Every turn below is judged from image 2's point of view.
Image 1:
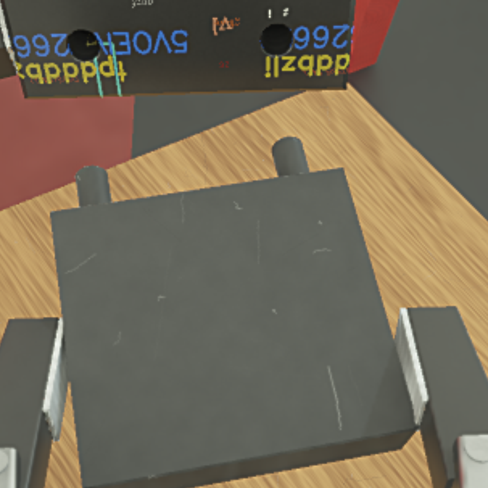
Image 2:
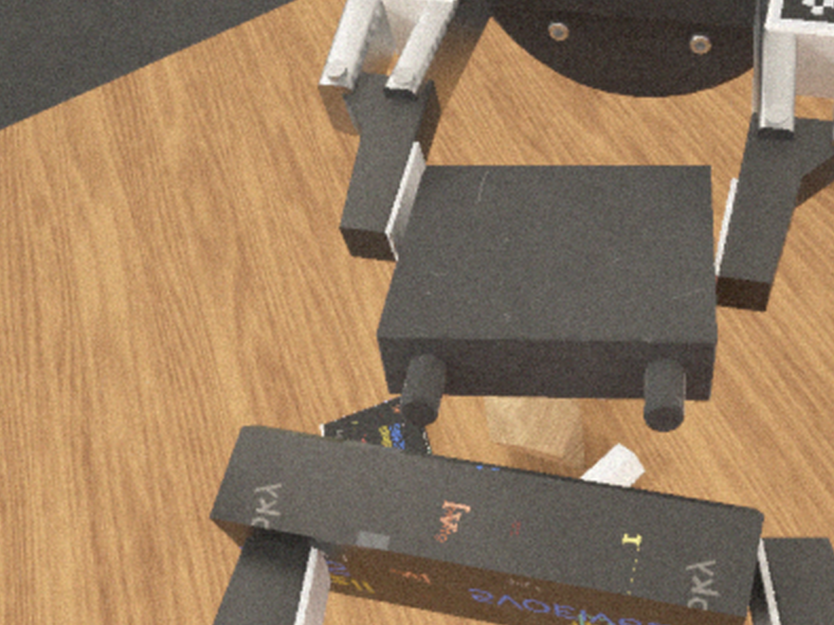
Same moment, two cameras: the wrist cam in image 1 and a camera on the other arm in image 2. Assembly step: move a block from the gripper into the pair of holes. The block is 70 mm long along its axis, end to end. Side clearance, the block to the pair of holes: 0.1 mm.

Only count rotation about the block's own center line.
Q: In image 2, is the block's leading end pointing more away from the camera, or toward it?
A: toward
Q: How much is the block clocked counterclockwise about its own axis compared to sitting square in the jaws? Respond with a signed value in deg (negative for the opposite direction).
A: 1.5
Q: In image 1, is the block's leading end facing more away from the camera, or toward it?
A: away
